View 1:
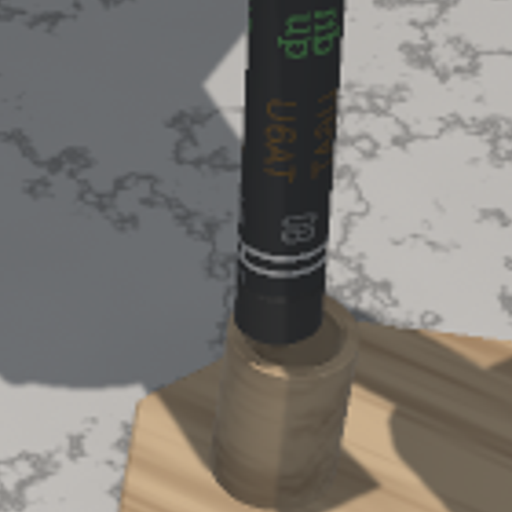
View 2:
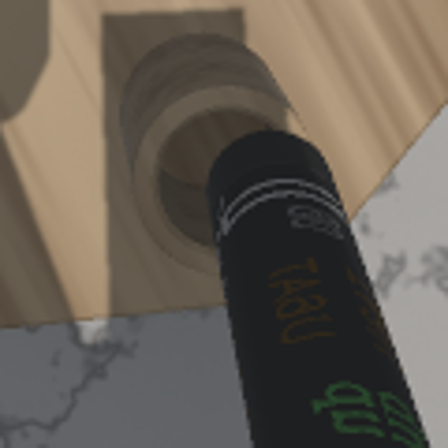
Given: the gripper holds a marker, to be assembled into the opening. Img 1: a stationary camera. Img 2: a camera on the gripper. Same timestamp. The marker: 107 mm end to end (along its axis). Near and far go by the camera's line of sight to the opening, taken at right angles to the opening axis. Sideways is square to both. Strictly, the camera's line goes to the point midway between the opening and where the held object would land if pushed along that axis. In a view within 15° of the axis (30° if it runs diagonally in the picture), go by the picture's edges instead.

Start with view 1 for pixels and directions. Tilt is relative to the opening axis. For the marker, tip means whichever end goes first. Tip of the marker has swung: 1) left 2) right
2

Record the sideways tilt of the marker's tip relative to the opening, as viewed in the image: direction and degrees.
Right, 4.5°

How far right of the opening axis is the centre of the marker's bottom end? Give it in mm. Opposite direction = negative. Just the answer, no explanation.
-3.1

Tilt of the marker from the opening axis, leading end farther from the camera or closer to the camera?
Closer

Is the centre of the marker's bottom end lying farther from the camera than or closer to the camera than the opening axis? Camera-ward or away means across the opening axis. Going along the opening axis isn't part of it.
Closer

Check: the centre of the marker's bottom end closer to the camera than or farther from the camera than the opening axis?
Closer
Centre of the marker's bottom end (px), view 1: (278, 322)
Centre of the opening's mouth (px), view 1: (294, 330)
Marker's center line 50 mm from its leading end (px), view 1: (293, 69)
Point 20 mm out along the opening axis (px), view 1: (308, 244)
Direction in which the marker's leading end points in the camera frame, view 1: [0.03, 0.67, 0.74]
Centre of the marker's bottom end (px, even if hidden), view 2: (268, 187)
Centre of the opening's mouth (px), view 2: (227, 181)
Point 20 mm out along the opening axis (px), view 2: (247, 233)
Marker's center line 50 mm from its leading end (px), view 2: (332, 421)
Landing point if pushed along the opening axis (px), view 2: (263, 176)
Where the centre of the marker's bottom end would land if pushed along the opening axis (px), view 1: (275, 341)

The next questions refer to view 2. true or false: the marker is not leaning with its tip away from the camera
true
